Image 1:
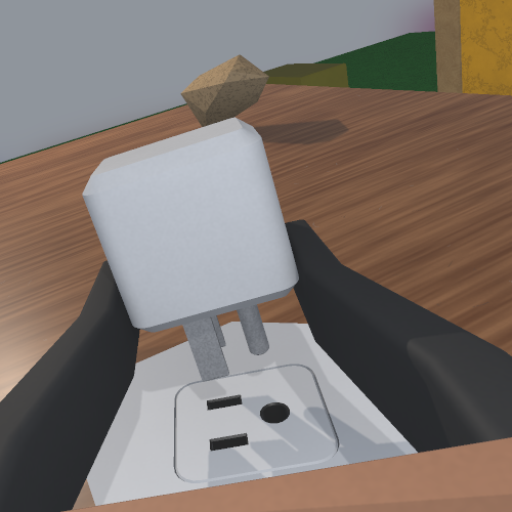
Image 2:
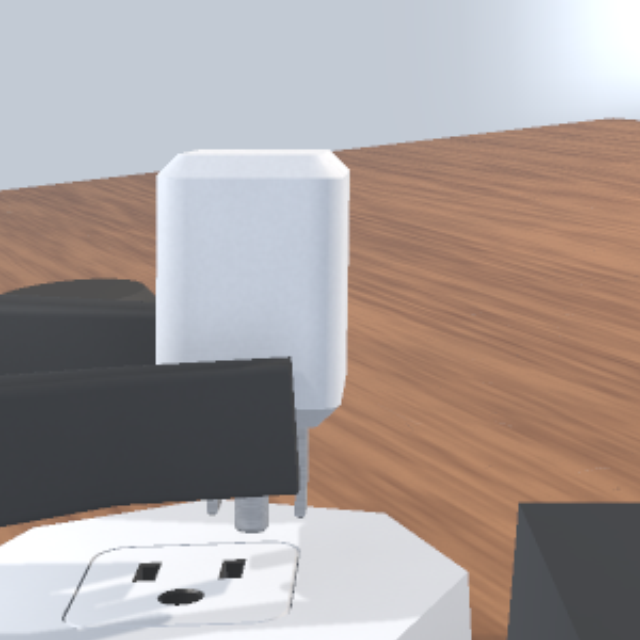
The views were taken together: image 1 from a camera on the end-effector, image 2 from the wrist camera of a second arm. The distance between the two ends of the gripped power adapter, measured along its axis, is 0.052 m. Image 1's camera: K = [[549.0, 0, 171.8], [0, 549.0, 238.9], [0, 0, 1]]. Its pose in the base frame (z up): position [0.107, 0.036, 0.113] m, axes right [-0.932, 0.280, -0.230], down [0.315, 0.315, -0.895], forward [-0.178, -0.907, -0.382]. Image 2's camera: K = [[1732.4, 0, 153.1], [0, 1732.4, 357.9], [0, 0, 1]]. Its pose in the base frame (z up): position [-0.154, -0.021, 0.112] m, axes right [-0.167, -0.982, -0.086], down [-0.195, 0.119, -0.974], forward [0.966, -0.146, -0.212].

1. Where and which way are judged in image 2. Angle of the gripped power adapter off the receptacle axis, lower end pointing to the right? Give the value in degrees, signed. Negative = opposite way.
-5

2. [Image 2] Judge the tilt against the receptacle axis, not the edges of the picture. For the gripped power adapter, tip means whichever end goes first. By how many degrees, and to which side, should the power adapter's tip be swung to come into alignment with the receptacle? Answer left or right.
5 degrees, right
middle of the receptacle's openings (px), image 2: [185, 582]
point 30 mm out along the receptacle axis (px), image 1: [222, 303]
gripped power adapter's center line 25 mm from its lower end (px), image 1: [205, 262]
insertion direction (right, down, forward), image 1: [0.23, 0.89, 0.38]
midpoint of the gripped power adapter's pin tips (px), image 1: [235, 356]
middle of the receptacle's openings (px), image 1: [248, 417]
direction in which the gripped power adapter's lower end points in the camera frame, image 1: [0.31, 0.90, 0.30]

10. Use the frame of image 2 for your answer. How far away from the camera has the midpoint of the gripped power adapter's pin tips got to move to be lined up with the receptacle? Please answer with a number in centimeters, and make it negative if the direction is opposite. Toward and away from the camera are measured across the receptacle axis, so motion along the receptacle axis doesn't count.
0.11
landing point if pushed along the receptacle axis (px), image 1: [242, 386]
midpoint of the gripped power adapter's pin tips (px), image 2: [254, 520]

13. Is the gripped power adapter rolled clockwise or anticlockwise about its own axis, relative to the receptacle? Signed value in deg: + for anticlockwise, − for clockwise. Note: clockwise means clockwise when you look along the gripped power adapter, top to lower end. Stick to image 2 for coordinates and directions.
0
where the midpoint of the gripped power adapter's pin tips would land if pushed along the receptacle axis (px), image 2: [259, 579]

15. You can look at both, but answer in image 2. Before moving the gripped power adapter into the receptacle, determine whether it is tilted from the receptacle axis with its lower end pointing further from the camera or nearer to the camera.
nearer

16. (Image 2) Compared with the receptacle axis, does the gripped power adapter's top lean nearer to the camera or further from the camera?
further
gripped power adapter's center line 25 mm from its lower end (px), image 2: [256, 347]
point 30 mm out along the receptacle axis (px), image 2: [168, 381]
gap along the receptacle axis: 0.89 cm
